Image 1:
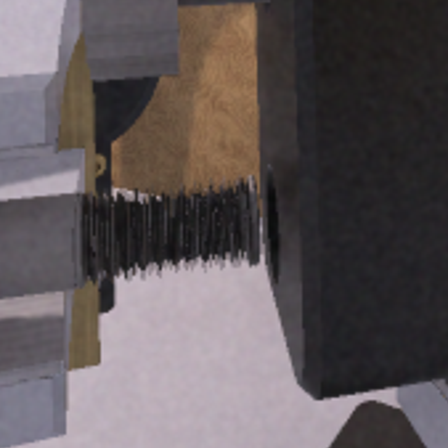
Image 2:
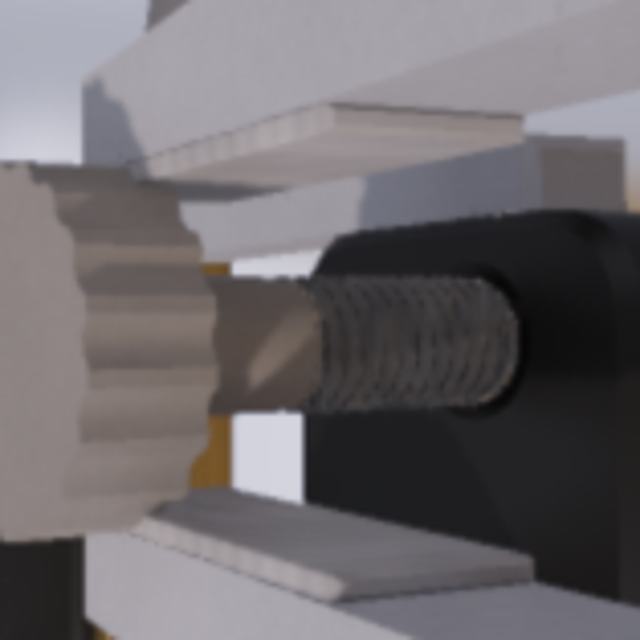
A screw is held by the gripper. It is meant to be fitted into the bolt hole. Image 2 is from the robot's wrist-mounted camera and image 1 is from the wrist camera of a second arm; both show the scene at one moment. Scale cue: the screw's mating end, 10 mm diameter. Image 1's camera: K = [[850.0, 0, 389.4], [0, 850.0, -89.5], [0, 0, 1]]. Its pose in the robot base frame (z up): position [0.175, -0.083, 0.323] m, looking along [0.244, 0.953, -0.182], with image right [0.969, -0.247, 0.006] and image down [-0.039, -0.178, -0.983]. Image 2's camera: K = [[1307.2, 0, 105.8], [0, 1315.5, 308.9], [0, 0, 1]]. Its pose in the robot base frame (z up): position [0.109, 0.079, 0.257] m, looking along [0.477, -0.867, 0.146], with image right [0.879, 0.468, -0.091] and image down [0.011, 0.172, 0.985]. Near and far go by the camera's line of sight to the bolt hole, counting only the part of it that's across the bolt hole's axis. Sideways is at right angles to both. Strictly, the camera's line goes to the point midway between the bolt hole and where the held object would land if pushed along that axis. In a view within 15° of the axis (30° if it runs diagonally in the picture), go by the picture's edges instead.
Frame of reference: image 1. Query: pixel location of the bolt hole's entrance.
(272, 223)
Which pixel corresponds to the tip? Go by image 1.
(256, 219)
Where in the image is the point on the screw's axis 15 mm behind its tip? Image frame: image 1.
(115, 235)
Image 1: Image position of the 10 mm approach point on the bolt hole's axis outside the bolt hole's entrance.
(179, 234)
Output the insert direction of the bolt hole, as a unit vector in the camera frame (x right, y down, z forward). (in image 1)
[0.97, -0.03, 0.25]
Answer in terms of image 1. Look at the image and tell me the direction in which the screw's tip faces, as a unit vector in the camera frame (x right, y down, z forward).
[0.97, -0.03, 0.25]
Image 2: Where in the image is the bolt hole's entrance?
(471, 340)
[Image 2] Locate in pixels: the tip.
(473, 341)
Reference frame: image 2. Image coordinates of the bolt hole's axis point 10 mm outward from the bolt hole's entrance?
(373, 342)
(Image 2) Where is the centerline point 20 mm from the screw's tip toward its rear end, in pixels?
(262, 344)
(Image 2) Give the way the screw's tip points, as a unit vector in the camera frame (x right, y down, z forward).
[0.88, 0.00, 0.47]
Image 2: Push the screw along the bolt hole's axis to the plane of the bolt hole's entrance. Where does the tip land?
(488, 340)
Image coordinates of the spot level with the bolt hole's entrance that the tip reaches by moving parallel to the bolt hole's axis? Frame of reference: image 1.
(270, 217)
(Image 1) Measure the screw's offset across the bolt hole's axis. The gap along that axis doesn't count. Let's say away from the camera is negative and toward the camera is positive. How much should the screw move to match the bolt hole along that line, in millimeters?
+1.8 mm
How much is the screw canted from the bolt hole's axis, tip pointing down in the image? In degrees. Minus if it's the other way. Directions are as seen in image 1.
0.0
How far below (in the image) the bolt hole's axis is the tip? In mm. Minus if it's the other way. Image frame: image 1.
-0.6
